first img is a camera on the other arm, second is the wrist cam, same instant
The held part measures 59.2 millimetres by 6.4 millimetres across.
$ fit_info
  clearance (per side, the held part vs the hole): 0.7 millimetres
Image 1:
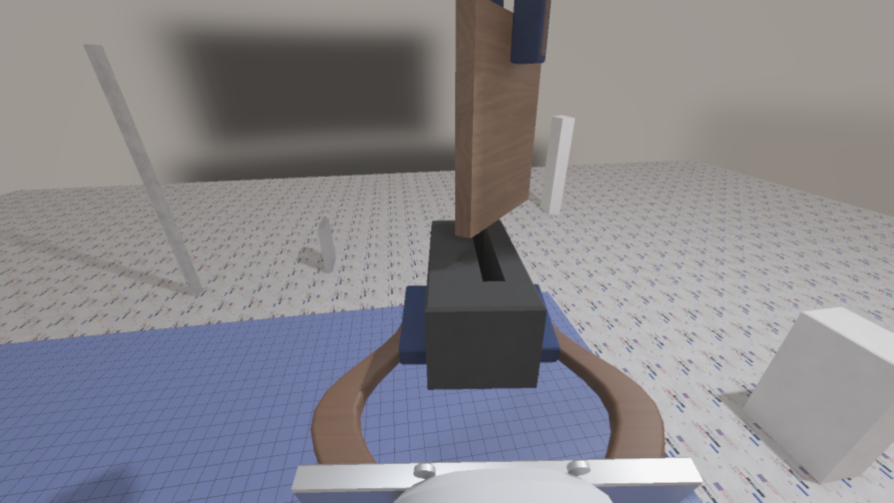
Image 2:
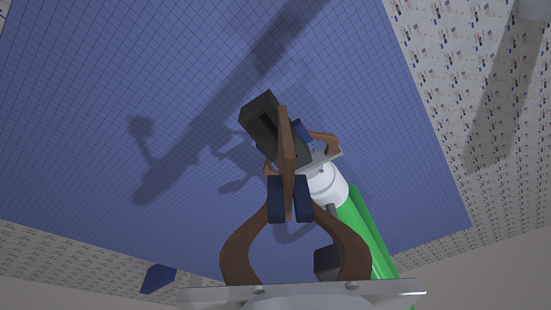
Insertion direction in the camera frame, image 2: [-0.03, -0.60, 0.80]
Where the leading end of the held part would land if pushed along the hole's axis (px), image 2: (280, 129)
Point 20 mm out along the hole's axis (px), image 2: (280, 149)
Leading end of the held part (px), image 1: (497, 214)
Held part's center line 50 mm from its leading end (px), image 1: (504, 83)
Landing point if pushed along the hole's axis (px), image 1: (495, 239)
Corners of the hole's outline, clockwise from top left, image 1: (469, 223), (484, 223), (505, 281), (482, 281)
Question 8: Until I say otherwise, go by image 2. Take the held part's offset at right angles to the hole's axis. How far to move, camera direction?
10 mm away from the camera.
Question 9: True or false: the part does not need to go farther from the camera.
False
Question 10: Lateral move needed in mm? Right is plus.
-2 mm
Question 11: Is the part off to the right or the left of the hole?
It's off to the right.
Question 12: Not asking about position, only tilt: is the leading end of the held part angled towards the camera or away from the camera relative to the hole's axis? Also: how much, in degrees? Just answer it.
Towards, 1°
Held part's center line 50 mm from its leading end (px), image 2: (285, 172)
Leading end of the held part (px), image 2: (281, 135)
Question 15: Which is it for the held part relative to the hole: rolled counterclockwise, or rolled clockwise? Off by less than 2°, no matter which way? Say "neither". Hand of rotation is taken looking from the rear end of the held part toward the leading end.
Clockwise
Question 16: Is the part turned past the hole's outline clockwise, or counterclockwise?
clockwise
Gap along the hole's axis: 1.1 cm
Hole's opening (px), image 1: (483, 246)
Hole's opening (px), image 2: (279, 138)
